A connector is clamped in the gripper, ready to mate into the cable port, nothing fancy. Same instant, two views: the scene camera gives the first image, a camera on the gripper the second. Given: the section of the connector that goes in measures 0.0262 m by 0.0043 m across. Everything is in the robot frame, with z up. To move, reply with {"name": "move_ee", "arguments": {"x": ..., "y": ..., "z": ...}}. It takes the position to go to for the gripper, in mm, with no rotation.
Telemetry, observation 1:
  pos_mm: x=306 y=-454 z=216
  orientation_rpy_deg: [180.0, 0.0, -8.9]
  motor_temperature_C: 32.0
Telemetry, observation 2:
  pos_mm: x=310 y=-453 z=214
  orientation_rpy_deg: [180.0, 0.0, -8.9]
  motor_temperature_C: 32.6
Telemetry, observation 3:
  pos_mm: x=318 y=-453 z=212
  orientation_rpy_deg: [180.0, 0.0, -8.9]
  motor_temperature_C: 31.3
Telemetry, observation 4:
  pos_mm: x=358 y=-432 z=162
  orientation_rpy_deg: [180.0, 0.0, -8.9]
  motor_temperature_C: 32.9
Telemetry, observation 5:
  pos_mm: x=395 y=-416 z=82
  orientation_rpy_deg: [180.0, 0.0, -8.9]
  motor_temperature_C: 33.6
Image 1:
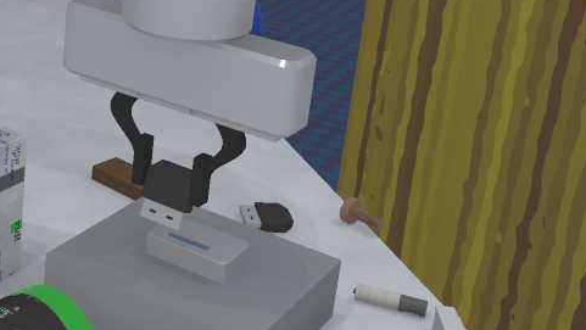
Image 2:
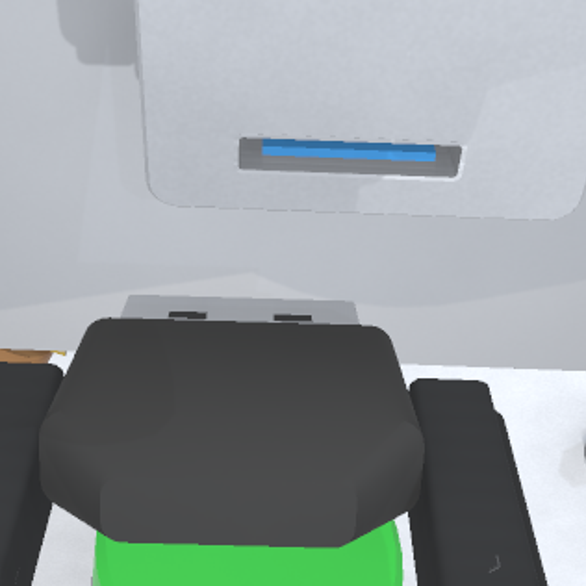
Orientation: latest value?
[180.0, 0.0, -8.9]

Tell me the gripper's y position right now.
-416 mm

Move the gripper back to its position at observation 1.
{"name": "move_ee", "arguments": {"x": 306, "y": -454, "z": 216}}
